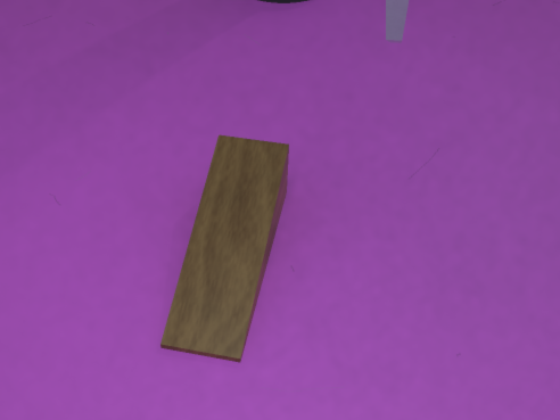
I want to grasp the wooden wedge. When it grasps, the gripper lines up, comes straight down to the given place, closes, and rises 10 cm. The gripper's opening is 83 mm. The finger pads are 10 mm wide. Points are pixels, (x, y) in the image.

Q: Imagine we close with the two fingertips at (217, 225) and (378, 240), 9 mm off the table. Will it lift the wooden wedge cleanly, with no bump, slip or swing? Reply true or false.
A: false
